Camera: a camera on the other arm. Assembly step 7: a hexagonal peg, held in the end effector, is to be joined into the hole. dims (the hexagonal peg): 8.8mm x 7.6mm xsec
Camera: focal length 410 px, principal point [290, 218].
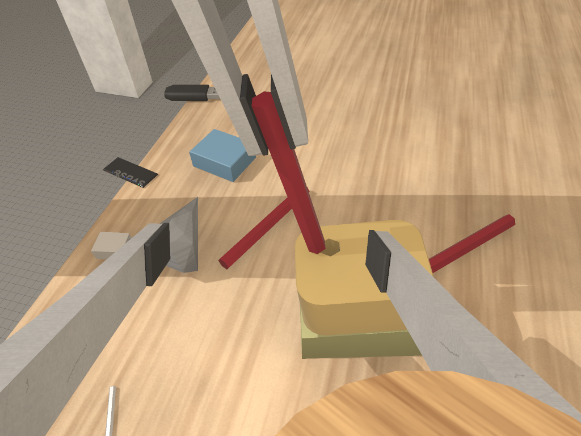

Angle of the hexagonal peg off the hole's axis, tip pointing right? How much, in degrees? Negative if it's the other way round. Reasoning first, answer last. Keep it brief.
Tip at [317, 246]
50 mm back along its center line: [288, 167]
If it were straight, that would be at [307, 163]
The difference has a component of 19.4 px left
At about 2.76 px/mm, that's 19.4 / 2.76 = 7.0 mm
Its tail end leans asin(7.0 / 50) = 8° that way, so its tip points right
=> 8
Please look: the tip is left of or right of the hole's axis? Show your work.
Tip at [317, 246], hole at [329, 246]
Gap along the axis ≈ 2.2 mm
Pushed straight in, it lands at [317, 249]
Its miss has a component of 12.5 px left
Scale that way ≈ 2.19 px/mm
Offset = 12.5 / 2.19 = 5.7 mm
=> Left
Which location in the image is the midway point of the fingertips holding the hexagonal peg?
[279, 140]
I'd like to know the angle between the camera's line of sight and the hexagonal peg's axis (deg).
38°
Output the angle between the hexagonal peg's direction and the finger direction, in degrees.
0°
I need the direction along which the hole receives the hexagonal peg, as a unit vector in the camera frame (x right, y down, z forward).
[0.12, 0.65, 0.75]
